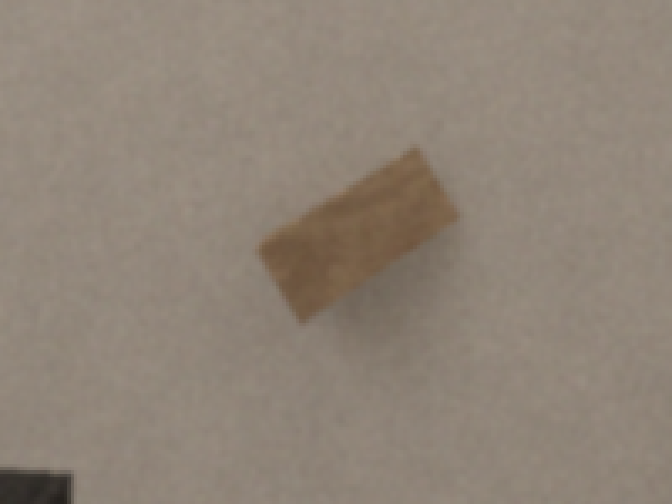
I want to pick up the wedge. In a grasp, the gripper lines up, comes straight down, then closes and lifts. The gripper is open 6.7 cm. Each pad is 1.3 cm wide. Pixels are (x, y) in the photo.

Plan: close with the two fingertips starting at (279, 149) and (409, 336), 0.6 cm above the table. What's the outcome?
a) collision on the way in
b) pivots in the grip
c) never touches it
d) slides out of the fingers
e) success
e
